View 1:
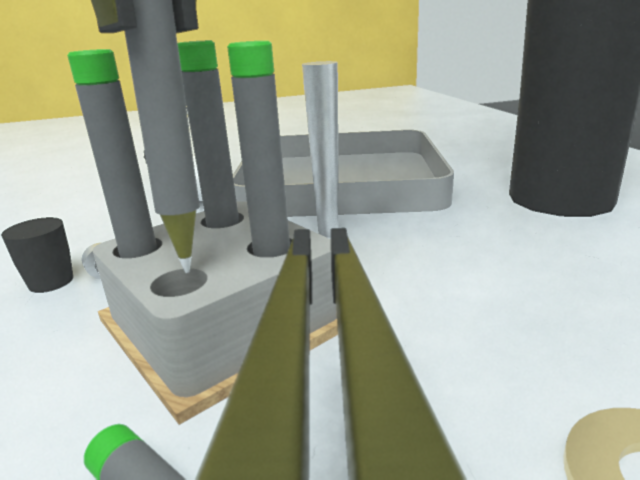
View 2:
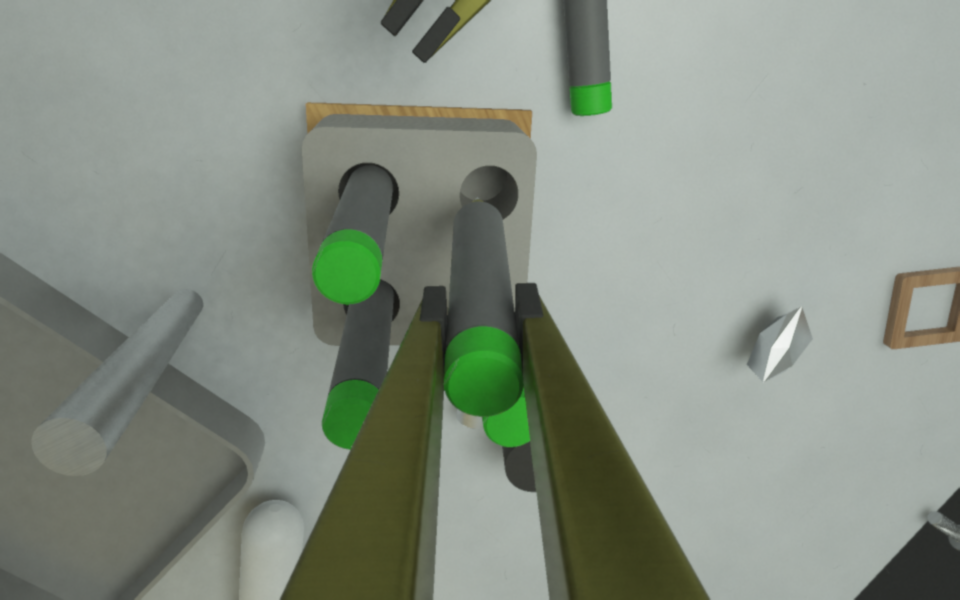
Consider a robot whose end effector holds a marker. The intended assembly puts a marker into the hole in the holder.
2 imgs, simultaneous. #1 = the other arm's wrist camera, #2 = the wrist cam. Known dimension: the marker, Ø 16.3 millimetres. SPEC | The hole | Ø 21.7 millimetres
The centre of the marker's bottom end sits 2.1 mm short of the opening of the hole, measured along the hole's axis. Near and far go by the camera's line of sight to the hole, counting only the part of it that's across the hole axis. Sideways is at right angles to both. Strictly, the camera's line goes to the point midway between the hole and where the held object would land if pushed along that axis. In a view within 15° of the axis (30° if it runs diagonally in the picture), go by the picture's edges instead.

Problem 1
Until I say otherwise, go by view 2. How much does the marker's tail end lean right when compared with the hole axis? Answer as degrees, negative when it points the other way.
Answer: -6

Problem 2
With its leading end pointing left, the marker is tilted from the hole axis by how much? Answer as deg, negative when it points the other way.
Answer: -6

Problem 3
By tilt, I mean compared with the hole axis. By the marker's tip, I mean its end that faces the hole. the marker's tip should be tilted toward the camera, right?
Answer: no

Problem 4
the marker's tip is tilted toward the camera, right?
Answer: yes
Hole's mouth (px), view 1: [179, 282]
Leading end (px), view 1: [187, 271]
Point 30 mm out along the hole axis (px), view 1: [164, 209]
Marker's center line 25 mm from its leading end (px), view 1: [177, 210]
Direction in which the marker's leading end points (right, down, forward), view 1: [0.05, 0.94, 0.33]
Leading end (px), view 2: [477, 199]
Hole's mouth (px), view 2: [489, 195]
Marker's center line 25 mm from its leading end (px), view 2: [478, 224]
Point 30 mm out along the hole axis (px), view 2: [498, 217]
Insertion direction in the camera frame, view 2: [-0.09, -0.39, 0.92]
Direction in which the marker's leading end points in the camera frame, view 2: [-0.01, -0.46, 0.89]
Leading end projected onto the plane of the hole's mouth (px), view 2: [476, 198]
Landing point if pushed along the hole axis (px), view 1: [188, 276]

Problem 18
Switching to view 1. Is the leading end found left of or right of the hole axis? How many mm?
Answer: 3.7 mm right

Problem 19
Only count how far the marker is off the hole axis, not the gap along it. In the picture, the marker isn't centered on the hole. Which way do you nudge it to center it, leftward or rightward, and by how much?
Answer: Leftward, 3.7 mm
